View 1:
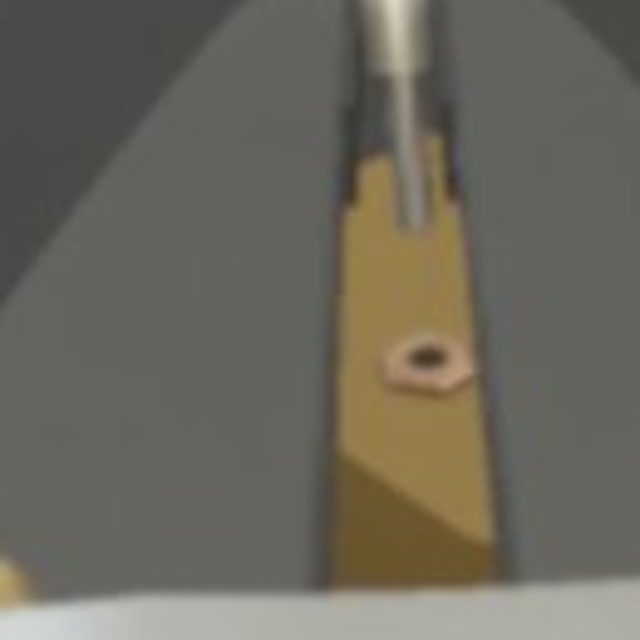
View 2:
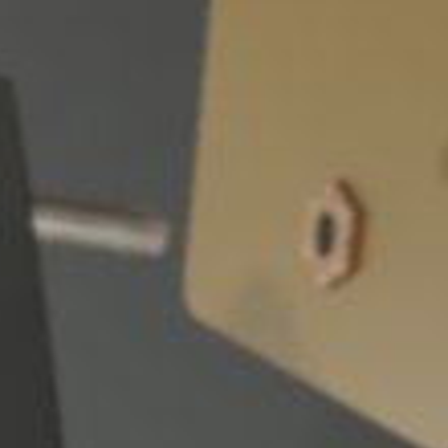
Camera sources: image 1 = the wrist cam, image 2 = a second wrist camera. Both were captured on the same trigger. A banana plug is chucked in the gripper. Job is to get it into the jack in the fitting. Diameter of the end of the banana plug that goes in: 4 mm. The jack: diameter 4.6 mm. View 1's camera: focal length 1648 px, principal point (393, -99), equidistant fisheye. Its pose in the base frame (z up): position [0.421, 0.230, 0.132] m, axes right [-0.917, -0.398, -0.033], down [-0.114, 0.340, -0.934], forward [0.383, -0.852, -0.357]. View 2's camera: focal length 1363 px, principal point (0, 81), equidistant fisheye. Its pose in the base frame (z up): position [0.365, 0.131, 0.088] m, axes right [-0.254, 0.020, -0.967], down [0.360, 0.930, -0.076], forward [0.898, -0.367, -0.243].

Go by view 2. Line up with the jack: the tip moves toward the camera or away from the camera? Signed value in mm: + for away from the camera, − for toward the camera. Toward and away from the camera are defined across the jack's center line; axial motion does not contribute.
-0.4
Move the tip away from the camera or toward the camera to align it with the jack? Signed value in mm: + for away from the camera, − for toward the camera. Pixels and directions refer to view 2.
-0.4
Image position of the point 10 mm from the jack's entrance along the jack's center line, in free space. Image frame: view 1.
(425, 282)
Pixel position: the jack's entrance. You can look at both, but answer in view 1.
(428, 358)
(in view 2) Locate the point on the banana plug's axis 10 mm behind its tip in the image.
(62, 219)
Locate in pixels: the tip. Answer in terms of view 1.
(417, 230)
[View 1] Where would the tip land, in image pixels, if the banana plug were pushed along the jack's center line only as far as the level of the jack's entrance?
(421, 359)
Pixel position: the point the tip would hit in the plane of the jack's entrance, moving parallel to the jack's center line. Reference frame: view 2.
(323, 240)
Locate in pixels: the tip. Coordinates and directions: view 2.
(167, 234)
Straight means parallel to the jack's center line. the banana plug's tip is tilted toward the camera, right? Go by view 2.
yes
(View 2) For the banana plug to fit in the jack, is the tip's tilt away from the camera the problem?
No
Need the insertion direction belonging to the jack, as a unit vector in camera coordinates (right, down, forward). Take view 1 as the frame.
[0.03, 0.93, 0.36]
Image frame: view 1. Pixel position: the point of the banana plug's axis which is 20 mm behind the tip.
(398, 44)
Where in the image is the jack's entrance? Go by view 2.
(325, 234)
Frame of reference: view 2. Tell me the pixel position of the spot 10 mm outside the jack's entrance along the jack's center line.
(233, 230)
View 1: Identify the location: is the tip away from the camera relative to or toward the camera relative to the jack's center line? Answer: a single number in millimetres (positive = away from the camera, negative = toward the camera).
-0.2
